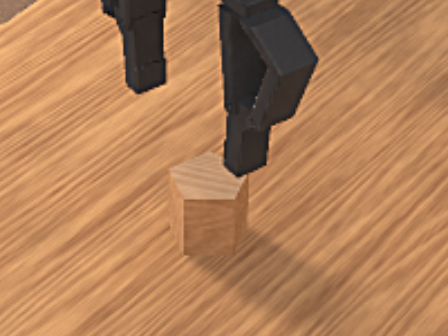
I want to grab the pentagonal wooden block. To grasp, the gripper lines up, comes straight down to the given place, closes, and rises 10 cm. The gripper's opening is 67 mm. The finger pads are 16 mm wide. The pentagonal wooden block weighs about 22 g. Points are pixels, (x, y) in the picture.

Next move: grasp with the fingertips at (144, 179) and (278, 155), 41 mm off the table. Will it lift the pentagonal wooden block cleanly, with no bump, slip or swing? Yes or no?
No
